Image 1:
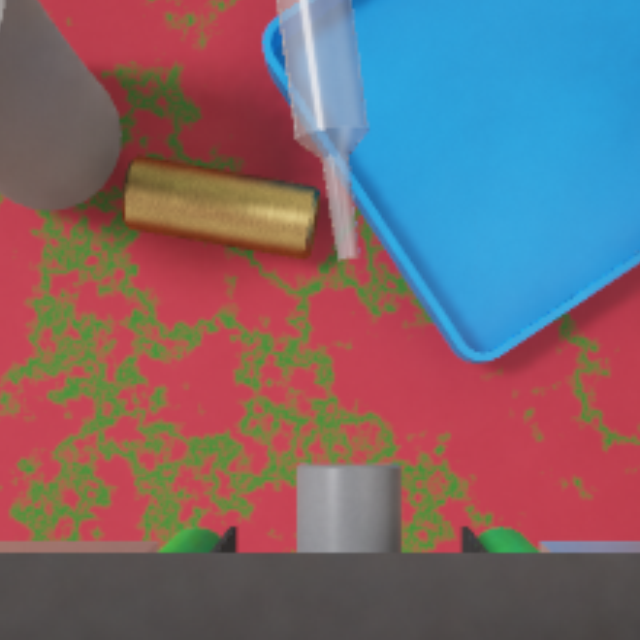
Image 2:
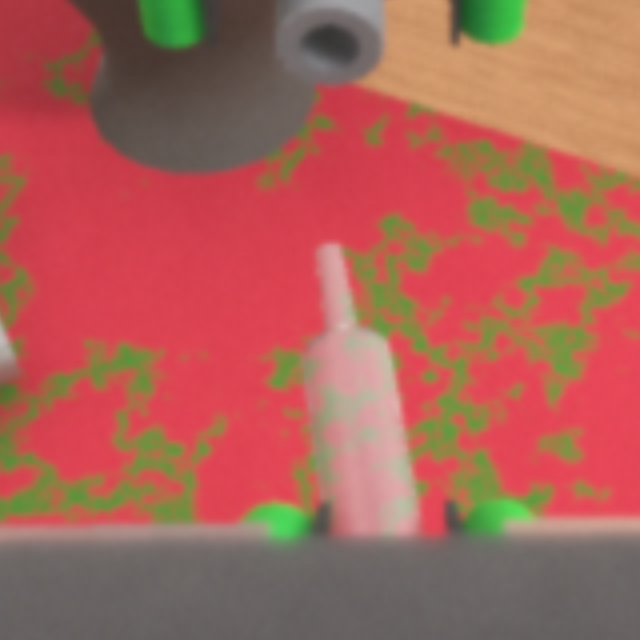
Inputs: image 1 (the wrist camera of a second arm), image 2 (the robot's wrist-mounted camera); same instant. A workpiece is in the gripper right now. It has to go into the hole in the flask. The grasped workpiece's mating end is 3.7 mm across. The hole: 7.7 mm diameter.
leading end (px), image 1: (348, 258)
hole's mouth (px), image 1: (349, 464)
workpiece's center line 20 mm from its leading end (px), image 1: (328, 110)
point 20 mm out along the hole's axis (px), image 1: (349, 313)
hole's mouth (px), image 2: (330, 47)
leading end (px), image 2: (328, 252)
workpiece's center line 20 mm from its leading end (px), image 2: (349, 378)
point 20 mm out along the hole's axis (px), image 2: (327, 166)
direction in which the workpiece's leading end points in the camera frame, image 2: [-0.14, -0.78, 0.60]
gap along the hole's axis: 28.3 mm
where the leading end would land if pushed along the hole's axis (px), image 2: (332, 81)
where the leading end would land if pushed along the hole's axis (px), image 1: (348, 463)

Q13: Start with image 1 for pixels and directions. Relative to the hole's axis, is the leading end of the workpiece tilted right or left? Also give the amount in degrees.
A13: 8° right

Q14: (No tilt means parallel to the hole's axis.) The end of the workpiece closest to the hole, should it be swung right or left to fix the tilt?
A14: It should be swung left.

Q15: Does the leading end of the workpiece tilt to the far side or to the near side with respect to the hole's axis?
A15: far side

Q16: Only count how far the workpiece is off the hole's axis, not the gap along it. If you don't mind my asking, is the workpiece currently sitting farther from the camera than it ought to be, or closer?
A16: farther

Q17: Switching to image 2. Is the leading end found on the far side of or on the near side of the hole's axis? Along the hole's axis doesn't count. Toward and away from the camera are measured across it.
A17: far side

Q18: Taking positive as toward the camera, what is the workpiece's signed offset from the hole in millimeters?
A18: -5.8 mm
